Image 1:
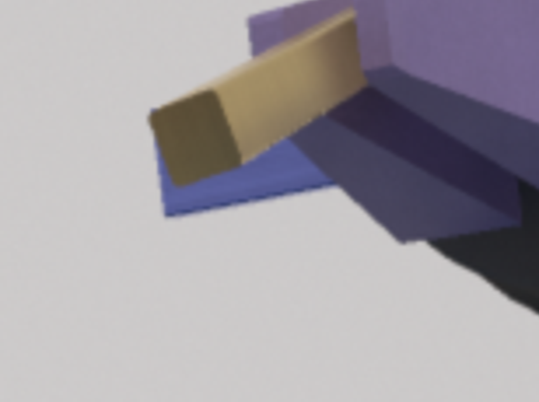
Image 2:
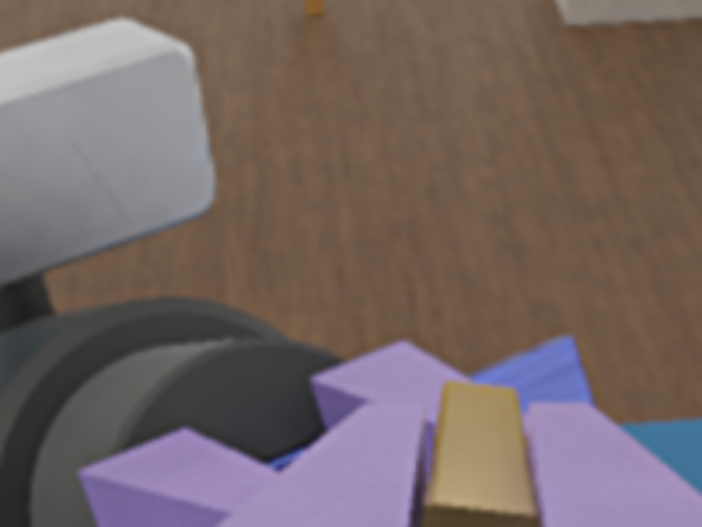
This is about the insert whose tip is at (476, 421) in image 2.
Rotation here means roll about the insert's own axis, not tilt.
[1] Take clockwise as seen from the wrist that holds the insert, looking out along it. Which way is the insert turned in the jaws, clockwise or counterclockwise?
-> Clockwise
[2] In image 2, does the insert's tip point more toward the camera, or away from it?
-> Away
